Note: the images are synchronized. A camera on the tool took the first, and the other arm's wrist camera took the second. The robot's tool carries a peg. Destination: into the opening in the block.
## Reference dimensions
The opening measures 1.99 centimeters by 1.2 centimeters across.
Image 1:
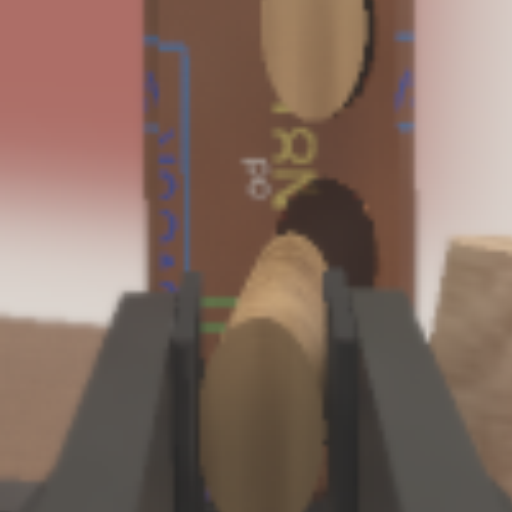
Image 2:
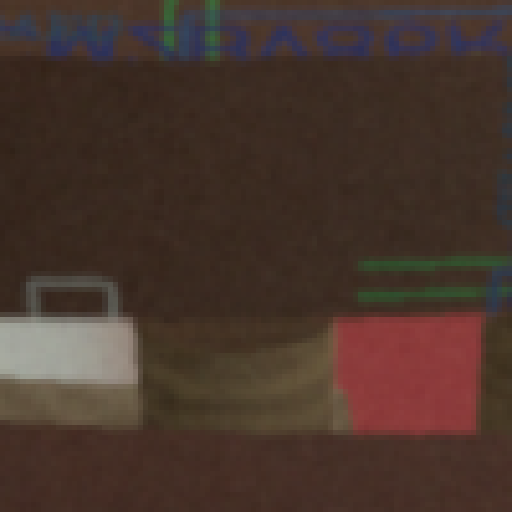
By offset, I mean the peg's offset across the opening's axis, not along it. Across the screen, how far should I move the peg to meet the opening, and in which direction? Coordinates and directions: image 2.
3.6 mm to the right
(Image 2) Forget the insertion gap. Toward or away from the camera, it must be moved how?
Away from the camera
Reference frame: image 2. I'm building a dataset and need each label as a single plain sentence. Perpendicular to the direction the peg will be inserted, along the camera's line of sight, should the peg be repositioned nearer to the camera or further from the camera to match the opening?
It should be repositioned further from the camera.
